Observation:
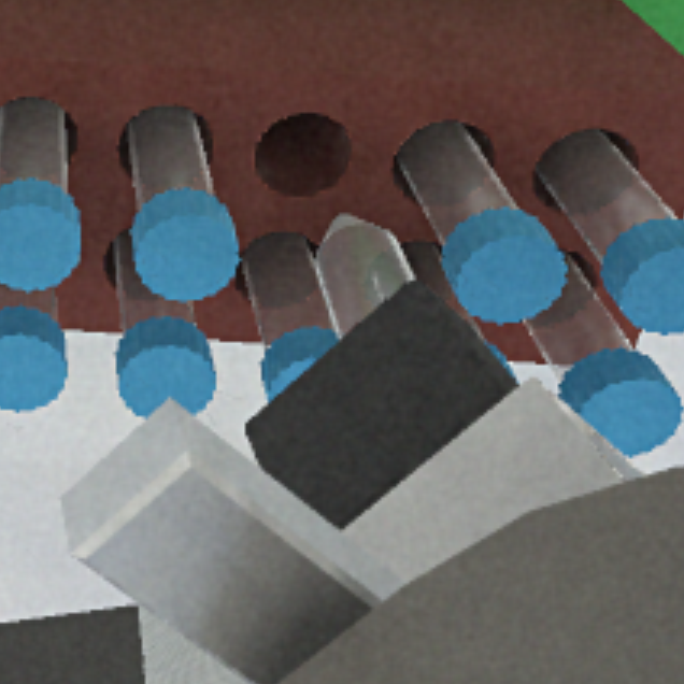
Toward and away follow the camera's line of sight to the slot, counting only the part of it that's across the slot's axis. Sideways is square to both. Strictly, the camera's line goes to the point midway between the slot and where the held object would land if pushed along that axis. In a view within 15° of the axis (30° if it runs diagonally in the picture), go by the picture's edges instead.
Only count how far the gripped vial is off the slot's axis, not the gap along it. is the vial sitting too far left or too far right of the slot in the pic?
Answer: too far right
